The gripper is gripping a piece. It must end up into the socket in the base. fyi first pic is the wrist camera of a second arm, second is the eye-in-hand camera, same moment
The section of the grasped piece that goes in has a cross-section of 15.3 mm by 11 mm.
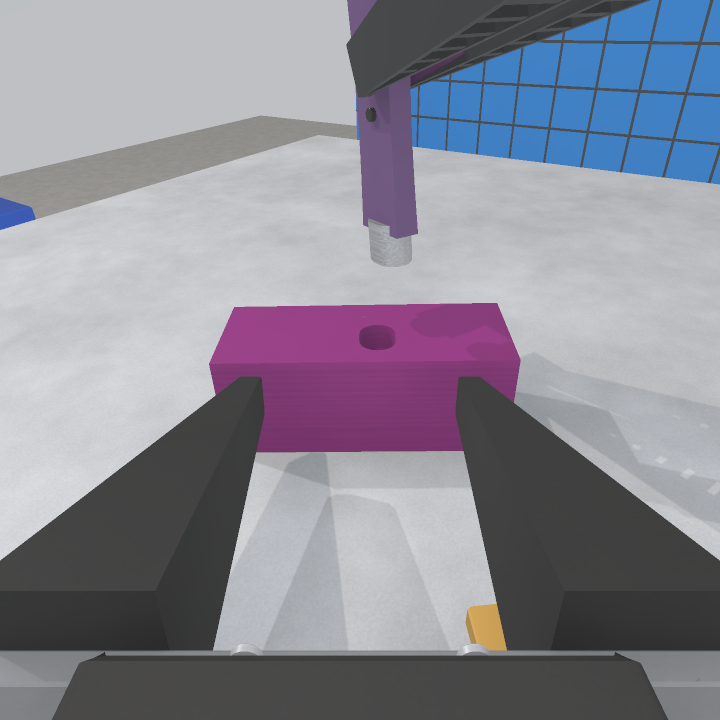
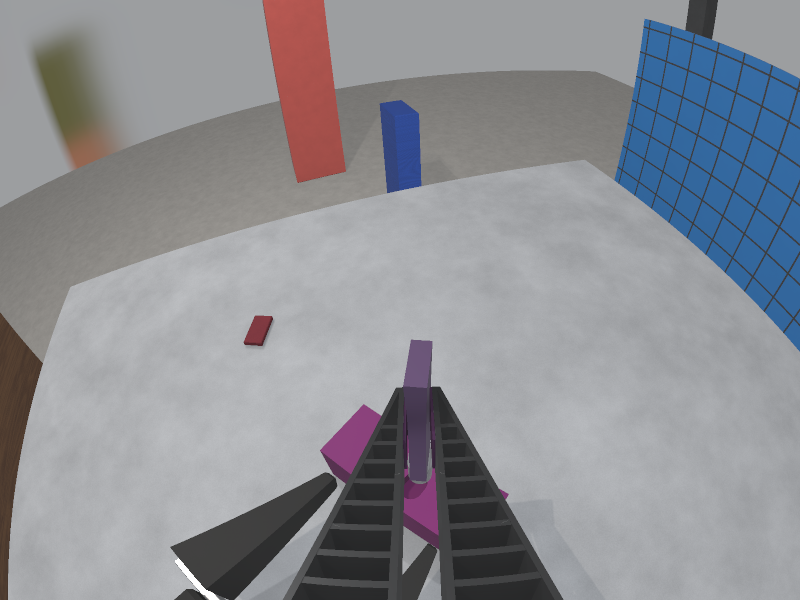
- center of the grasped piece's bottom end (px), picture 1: (391, 259)
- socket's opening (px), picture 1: (377, 337)
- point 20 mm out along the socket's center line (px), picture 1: (377, 284)
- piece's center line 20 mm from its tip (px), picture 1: (387, 196)
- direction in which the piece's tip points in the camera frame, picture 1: [0.08, 0.87, 0.48]
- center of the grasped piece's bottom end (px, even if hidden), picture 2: (420, 470)
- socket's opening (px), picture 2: (413, 485)
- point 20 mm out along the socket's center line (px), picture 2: (412, 472)
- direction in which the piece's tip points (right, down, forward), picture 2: [0.05, 0.77, 0.63]
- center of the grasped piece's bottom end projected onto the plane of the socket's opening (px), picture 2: (421, 488)
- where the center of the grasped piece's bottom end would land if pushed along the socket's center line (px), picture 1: (390, 335)

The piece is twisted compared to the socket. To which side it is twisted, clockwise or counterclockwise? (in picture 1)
Counterclockwise

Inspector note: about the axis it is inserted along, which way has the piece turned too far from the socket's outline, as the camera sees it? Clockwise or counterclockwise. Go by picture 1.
counterclockwise

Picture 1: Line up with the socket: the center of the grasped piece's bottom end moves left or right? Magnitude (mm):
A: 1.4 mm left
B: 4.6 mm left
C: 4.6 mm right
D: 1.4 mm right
B

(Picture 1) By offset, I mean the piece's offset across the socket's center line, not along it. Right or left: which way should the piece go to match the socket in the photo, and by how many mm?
Left, 4.6 mm

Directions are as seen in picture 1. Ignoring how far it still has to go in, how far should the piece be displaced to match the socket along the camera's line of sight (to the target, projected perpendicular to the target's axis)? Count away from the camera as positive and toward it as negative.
-0.9 mm

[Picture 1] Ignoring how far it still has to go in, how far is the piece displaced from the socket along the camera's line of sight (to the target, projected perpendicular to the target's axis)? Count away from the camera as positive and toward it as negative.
+0.9 mm

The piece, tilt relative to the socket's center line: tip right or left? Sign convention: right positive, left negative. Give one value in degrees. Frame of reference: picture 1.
+3

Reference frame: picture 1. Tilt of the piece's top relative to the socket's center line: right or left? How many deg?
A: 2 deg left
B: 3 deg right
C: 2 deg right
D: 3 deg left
D

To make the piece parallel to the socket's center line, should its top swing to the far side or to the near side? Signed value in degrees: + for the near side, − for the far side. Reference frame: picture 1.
+5

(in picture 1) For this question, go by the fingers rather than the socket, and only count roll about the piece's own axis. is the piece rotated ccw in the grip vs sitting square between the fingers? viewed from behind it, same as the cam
no

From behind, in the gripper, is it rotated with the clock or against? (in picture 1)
with
